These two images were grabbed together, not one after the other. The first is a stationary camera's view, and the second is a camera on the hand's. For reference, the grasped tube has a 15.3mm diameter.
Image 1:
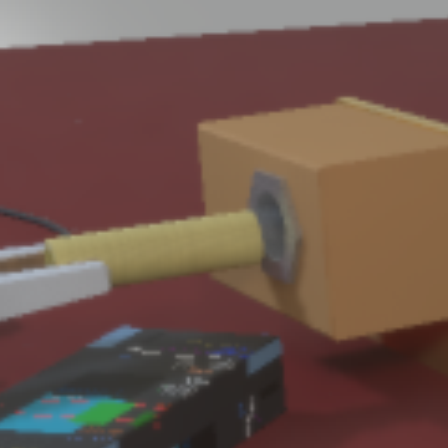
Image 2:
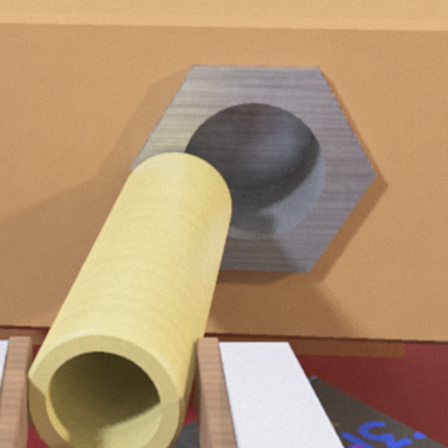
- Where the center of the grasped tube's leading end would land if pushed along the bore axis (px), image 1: (257, 237)
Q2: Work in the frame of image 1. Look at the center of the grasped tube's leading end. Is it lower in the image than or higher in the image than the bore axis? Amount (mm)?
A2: 2.2 mm lower
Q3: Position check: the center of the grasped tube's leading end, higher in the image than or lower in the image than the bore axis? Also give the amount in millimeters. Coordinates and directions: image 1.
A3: 2.2 mm lower
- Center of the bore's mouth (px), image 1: (270, 226)
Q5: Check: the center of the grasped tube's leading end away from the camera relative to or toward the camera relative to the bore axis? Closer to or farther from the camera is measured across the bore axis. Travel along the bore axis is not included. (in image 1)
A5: Away
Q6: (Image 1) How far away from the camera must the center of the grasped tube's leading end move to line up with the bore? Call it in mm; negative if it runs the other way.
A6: -11.2
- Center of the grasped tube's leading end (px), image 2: (176, 205)
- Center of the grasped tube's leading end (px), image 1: (254, 237)
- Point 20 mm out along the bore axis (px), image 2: (259, 222)
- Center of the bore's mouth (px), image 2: (252, 172)
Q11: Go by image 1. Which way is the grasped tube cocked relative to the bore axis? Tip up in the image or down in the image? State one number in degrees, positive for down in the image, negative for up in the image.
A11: 1
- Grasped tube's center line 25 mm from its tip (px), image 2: (150, 274)
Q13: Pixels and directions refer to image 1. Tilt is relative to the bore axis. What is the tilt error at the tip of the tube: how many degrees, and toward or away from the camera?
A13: 6° toward the camera
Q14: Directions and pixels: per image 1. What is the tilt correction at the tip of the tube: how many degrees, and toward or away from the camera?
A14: 6° away from the camera
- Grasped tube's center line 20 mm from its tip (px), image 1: (184, 248)
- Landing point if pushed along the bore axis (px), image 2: (176, 203)
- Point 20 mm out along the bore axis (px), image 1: (202, 238)
